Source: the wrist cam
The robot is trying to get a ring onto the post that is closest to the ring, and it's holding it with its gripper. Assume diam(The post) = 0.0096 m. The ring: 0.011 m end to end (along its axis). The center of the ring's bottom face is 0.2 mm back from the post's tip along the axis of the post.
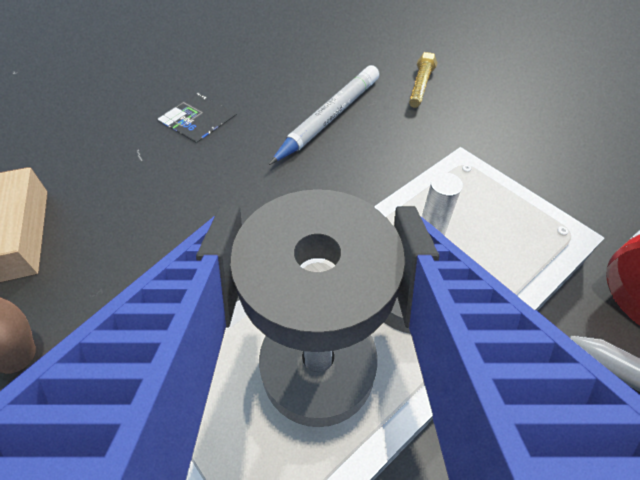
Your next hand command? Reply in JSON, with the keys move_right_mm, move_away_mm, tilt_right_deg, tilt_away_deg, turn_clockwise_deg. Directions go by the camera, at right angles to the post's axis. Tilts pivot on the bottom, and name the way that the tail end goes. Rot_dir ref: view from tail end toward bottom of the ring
{"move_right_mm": 0.0, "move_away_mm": 0.0, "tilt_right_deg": 0, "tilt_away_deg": 0, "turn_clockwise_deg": 0}
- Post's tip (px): x=317, y=277
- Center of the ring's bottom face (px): x=317, y=276
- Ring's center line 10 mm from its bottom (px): x=317, y=254
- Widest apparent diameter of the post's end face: 36 px
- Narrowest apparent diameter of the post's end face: 31 px
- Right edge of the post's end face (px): x=335, y=277
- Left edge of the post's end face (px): x=299, y=277
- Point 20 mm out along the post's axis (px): x=317, y=229
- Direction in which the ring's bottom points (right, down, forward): [0.01, 0.62, 0.79]
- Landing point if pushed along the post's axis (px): x=317, y=277
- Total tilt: 0.2 degrees
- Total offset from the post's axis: 0 mm
